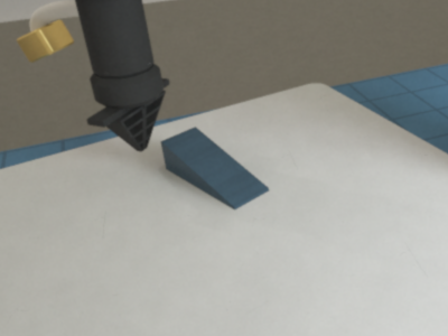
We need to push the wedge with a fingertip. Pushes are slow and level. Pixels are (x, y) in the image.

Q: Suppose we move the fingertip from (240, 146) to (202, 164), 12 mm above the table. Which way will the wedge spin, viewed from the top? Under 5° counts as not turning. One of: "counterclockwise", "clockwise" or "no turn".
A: no turn
